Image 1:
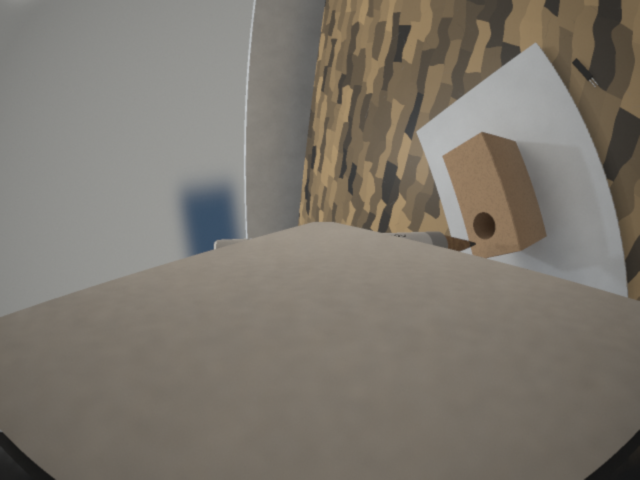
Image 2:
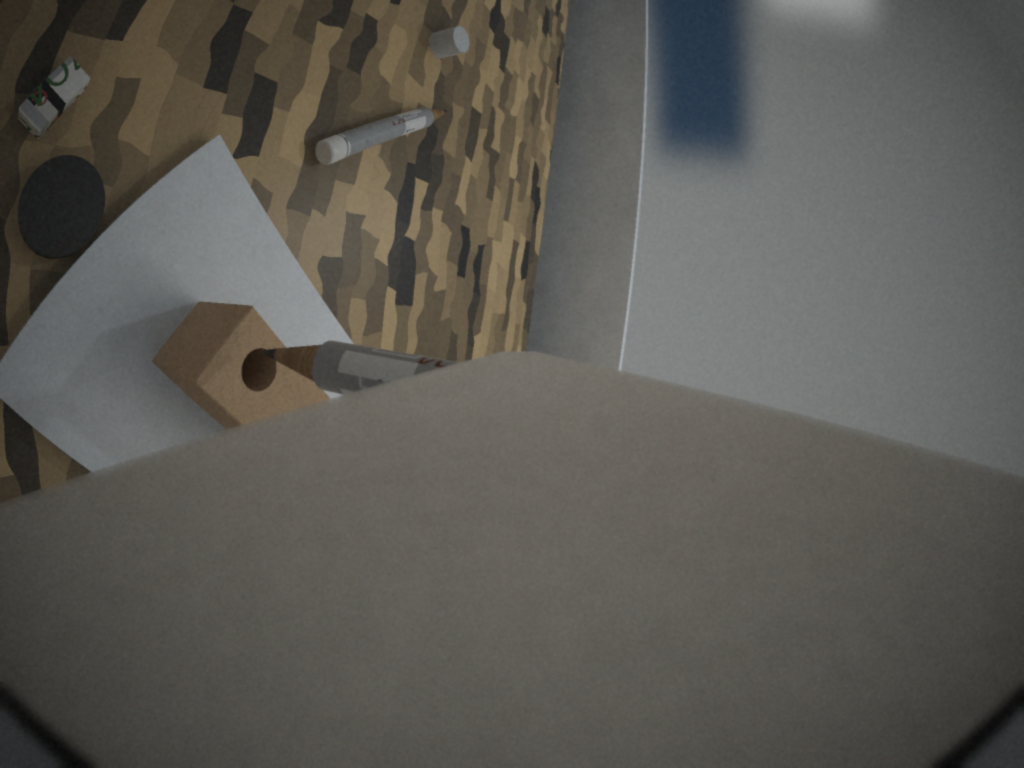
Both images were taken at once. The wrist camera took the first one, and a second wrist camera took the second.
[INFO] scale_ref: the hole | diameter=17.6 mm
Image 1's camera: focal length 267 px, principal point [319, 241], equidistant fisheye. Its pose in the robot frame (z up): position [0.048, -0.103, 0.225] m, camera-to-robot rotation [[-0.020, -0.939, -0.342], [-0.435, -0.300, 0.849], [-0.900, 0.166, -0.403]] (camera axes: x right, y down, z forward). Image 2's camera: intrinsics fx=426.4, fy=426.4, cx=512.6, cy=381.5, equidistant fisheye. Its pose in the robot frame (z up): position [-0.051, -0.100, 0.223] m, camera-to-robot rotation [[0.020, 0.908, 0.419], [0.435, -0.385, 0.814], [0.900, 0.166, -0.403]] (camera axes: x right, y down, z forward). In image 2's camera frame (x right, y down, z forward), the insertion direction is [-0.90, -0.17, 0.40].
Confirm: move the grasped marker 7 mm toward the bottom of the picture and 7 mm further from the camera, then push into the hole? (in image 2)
No. Tilt the grasped marker's tail end 10 degrees nearer to the camera, pivoting on its leading end. Then make that move, and guide it straight in.
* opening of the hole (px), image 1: [484, 225]
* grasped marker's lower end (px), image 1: [475, 243]
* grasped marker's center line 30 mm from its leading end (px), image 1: [441, 246]
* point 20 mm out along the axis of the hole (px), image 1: [467, 230]
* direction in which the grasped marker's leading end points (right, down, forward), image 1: [0.96, -0.04, 0.29]
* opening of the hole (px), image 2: [259, 369]
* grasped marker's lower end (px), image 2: [264, 351]
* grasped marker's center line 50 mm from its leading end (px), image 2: [370, 373]
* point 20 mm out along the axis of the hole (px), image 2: [286, 377]
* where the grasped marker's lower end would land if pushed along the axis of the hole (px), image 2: [251, 348]
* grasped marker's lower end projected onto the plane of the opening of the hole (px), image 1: [483, 240]
